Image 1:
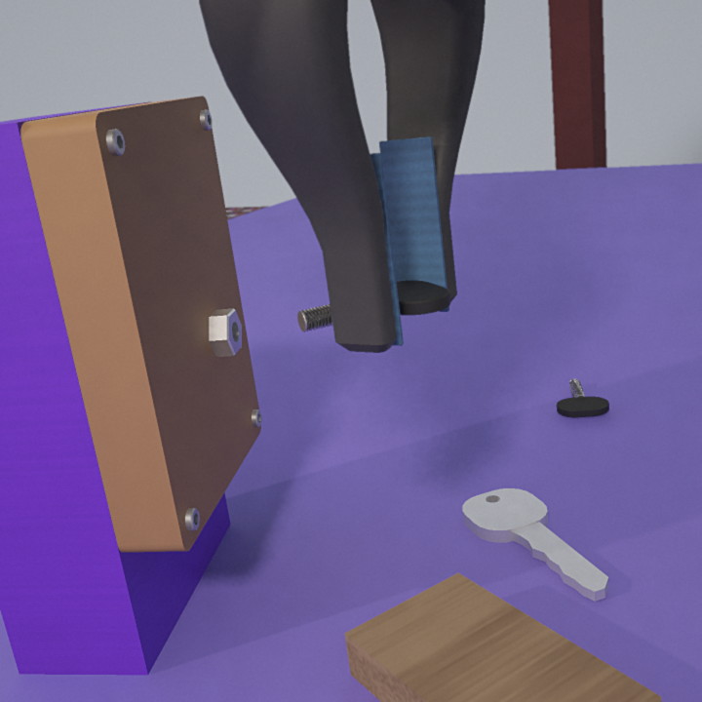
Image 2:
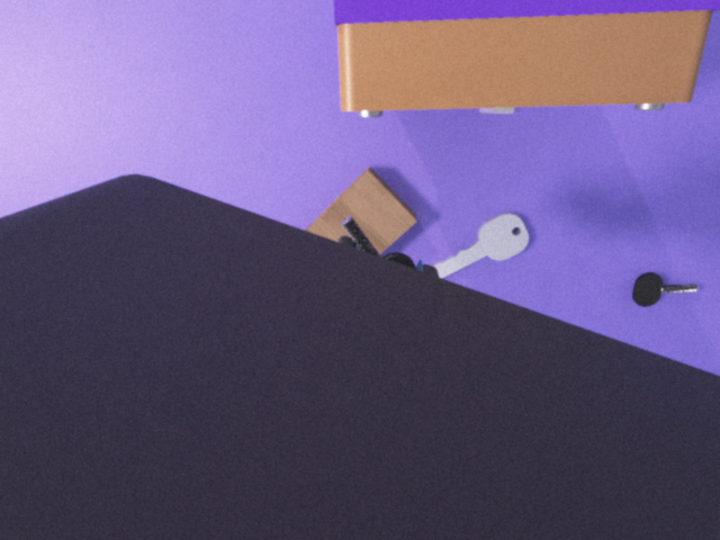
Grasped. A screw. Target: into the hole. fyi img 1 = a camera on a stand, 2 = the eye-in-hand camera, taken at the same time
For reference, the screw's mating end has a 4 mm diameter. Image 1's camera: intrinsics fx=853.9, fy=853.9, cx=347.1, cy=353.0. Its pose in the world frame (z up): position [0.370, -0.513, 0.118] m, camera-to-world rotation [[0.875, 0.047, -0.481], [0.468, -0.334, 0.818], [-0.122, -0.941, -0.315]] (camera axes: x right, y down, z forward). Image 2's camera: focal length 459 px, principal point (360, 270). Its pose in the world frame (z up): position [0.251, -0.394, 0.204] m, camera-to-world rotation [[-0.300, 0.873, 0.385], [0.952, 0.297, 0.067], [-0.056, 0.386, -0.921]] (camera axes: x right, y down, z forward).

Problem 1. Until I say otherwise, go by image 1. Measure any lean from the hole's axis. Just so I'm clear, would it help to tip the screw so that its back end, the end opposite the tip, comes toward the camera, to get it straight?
Yes
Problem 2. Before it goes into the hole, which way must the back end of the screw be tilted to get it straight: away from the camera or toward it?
The back end must be tilted 33.5° toward the camera.
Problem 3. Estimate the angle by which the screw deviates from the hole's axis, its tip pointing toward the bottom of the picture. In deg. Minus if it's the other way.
8.3
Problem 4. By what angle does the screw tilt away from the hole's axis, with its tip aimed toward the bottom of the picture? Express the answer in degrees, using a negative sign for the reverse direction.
8.3
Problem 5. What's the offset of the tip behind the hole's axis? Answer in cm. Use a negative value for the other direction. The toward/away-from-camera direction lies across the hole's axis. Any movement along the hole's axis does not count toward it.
-4.61
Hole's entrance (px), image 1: (235, 331)
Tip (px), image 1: (301, 321)
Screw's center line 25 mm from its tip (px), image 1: (425, 293)
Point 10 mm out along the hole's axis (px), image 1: (276, 328)
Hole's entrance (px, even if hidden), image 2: (499, 112)
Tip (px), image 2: (346, 220)
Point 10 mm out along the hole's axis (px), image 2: (496, 148)
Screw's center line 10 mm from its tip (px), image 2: (366, 246)
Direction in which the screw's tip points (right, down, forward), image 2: [-0.59, -0.75, -0.30]
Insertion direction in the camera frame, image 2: [-0.03, -0.92, -0.39]
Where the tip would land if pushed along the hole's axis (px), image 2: (342, 120)
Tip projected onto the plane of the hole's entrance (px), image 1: (154, 332)
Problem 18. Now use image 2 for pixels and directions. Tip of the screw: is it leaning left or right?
Left.
